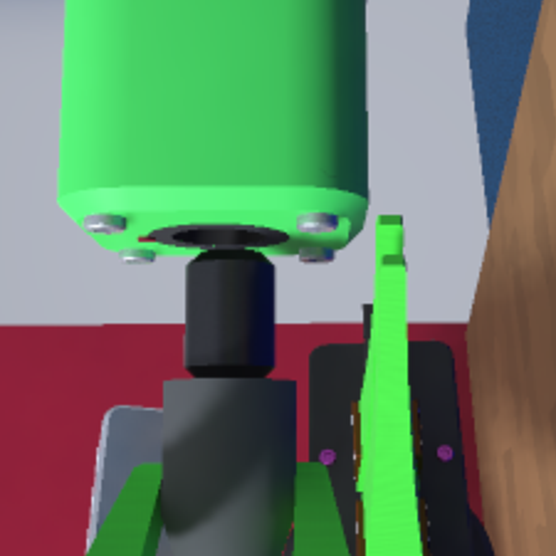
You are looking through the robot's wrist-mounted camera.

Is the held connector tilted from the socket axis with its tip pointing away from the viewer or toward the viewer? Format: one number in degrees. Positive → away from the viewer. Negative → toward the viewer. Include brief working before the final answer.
If it were straight, the held connector would be seen about 80° from end-on
It's seen about 80° from end-on
Its tail end leans 80 - 80 = 0°
=> 0
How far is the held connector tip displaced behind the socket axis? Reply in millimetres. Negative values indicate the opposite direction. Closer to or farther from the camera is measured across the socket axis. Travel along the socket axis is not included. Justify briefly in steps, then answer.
Tip at [231, 253], socket at [219, 237]
Gap along the axis ≈ 2.0 mm
Pushed straight in, it lands at [231, 235]
Its miss has a component of 1.8 px toward the viewer
Scale that way ≈ 1.64 px/mm
Offset = 1.8 / 1.64 = 1.1 mm
=> -1.1
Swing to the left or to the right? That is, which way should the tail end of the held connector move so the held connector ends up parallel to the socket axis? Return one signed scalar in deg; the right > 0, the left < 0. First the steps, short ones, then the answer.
Tip at [231, 253]
30 mm back along its center line: [228, 535]
If it were straight, that would be at [228, 535]
The difference has a component of 0.0 px to the right
At about 9.55 px/mm, that's 0.0 / 9.55 = 0.0 mm
Its tail end leans asin(0.0 / 30) = 0° that way
=> 0
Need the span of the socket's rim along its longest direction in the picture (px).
95
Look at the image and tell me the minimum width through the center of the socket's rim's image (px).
17
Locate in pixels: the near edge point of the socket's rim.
[219, 228]
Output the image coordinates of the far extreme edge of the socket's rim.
[219, 245]
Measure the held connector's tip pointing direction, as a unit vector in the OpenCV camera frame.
[-0.01, -0.98, 0.19]
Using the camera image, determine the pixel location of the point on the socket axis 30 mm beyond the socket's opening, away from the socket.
[216, 514]
